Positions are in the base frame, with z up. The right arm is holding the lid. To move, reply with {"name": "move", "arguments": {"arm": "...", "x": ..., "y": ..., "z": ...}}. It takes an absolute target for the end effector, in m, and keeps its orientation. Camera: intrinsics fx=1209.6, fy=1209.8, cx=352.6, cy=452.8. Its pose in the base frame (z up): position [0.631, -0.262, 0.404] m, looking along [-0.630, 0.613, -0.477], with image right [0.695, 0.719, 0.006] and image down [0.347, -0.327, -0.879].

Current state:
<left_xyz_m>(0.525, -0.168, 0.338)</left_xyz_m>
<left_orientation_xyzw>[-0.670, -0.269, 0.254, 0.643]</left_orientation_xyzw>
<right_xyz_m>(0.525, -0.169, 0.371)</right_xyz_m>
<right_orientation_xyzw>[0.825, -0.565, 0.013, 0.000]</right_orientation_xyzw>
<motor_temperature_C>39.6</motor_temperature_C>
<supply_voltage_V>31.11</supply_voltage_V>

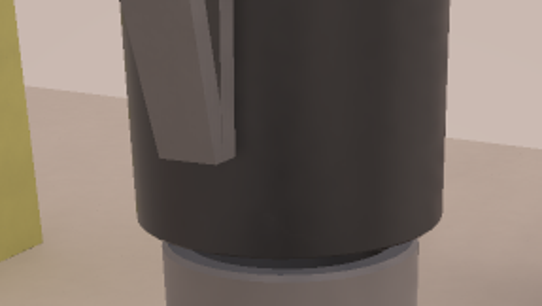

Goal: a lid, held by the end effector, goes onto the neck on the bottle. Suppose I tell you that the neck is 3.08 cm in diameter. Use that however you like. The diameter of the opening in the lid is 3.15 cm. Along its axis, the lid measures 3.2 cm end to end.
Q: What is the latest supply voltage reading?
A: 31.11 V
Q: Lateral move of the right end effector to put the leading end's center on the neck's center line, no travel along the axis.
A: {"name": "move", "arguments": {"arm": "right", "x": 0.525, "y": -0.169, "z": 0.371}}
